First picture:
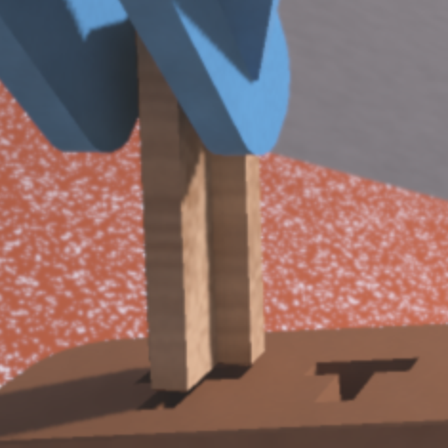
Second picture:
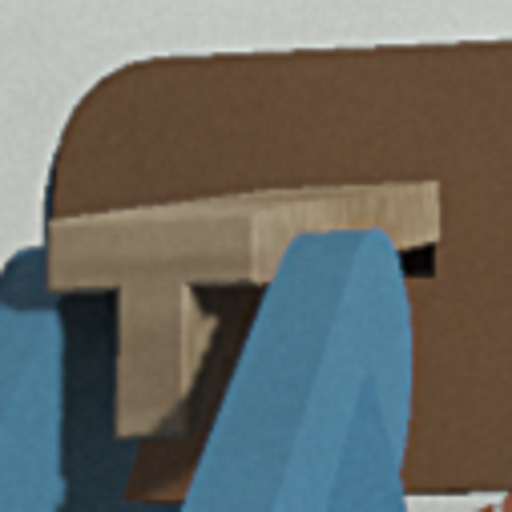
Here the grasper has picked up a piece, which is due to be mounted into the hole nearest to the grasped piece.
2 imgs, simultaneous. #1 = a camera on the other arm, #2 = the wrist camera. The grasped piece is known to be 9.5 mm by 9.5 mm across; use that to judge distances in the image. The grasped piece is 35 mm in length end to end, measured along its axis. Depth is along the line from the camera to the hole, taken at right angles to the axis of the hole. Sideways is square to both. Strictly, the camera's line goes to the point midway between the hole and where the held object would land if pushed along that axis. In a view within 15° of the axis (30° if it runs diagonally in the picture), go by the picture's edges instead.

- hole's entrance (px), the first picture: (179, 387)
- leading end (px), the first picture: (193, 371)
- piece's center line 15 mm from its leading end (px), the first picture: (187, 213)
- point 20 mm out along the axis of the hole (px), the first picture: (154, 172)
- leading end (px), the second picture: (356, 272)
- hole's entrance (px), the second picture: (352, 308)
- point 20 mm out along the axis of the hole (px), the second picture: (215, 338)
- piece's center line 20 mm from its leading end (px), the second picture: (249, 300)
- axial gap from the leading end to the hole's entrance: 0.8 mm
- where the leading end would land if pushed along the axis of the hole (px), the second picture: (360, 271)
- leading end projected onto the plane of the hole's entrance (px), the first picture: (193, 379)
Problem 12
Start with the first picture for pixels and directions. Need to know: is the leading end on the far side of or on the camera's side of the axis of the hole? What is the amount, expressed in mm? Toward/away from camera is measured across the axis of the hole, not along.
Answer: 1.6 mm to the far side
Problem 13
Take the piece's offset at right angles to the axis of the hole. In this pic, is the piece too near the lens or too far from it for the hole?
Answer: Too far
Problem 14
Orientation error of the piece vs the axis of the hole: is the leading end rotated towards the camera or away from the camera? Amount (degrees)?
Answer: 2° away
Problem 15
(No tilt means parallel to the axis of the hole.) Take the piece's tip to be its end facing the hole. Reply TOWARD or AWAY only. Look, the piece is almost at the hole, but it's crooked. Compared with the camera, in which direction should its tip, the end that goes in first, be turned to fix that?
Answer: TOWARD
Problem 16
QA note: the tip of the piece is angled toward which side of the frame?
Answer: Left
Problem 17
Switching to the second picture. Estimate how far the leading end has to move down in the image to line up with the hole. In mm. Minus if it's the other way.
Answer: 1.9
